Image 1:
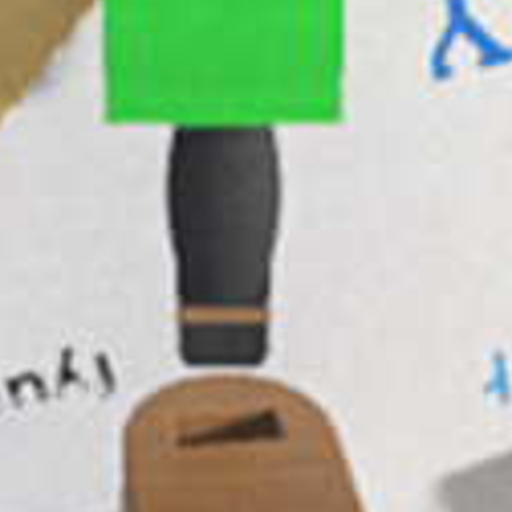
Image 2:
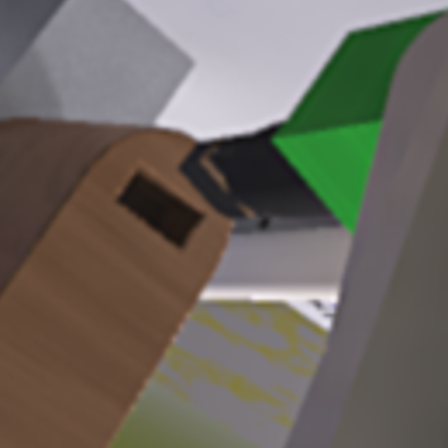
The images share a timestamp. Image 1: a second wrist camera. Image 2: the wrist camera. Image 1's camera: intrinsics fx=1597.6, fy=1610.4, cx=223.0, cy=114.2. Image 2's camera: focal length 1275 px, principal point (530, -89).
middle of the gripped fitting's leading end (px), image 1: (223, 362)
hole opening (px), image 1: (225, 425)
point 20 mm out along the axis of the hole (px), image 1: (233, 259)
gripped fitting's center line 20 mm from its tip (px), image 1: (223, 178)
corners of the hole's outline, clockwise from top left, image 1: (169, 414), (273, 406), (282, 436), (175, 445)
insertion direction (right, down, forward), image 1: [-0.04, 0.88, 0.47]
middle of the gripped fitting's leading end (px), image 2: (203, 182)
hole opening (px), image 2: (161, 206)
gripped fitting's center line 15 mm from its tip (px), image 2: (288, 170)
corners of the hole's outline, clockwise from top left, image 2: (141, 163), (204, 214), (181, 249), (117, 199)
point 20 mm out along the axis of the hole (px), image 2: (258, 221)
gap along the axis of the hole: 4.8 mm
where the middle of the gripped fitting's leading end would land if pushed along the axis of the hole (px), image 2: (181, 179)
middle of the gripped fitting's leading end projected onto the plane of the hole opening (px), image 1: (221, 400)

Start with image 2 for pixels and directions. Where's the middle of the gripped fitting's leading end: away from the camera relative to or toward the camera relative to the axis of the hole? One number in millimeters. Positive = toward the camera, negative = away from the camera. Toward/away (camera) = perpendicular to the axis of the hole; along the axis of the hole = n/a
-2.0

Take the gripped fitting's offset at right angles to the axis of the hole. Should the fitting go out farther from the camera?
No

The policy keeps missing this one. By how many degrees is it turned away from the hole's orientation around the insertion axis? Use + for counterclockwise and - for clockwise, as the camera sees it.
-9.3°

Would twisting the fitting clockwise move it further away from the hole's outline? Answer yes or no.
Yes

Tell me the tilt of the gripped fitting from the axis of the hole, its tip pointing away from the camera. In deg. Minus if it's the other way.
-3.9

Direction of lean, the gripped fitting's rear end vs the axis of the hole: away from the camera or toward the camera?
away
